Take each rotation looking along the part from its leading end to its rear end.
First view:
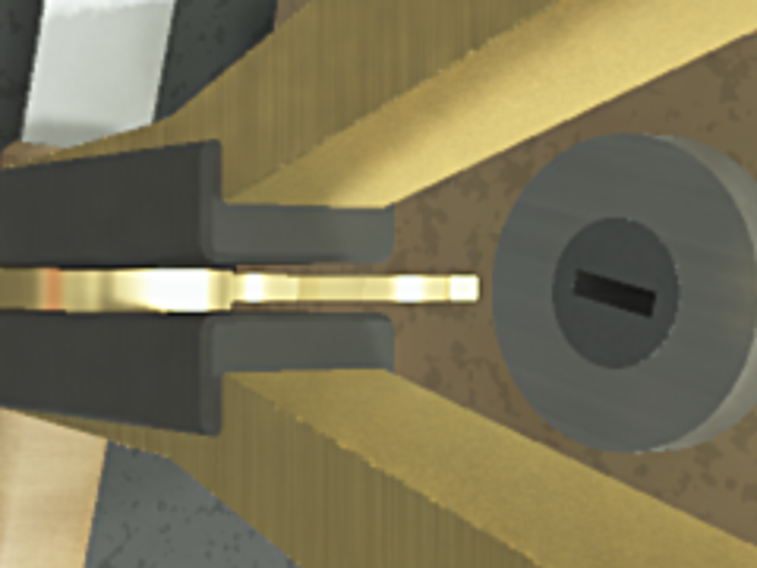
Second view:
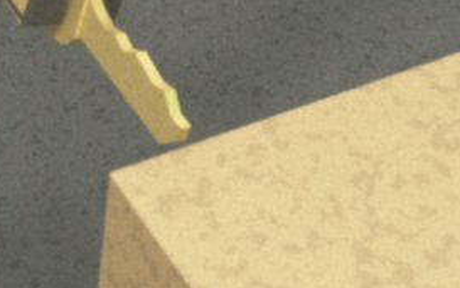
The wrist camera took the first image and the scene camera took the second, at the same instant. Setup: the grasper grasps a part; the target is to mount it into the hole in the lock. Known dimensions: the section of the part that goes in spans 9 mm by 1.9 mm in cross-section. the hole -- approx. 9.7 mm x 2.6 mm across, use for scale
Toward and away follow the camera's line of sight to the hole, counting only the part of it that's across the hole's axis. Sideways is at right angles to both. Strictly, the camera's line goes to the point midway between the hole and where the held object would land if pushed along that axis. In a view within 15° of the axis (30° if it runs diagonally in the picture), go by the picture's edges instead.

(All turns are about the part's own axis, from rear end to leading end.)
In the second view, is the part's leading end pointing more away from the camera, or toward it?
toward

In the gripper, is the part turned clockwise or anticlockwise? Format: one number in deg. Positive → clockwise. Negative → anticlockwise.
-2
